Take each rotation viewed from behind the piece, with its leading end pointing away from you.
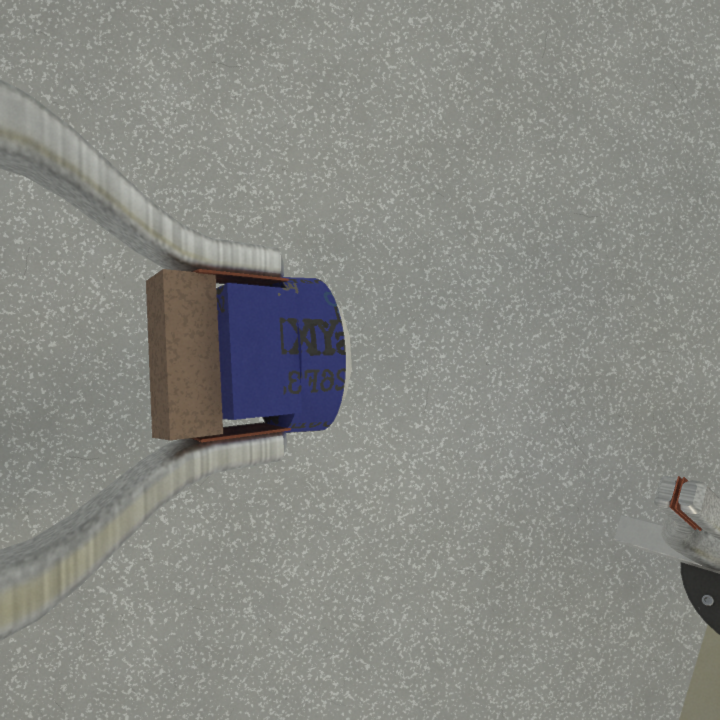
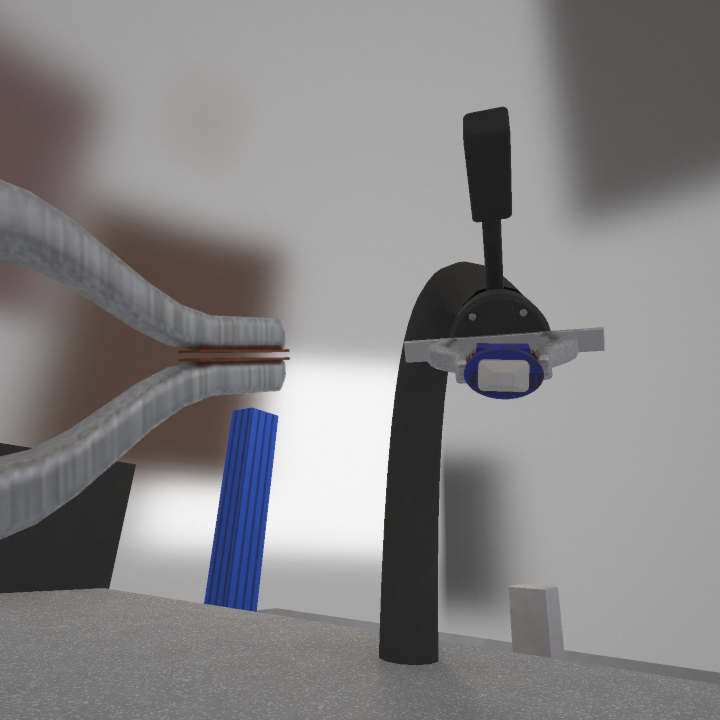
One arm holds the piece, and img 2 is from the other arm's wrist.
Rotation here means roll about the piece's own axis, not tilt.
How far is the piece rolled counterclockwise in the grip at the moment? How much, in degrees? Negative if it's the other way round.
5
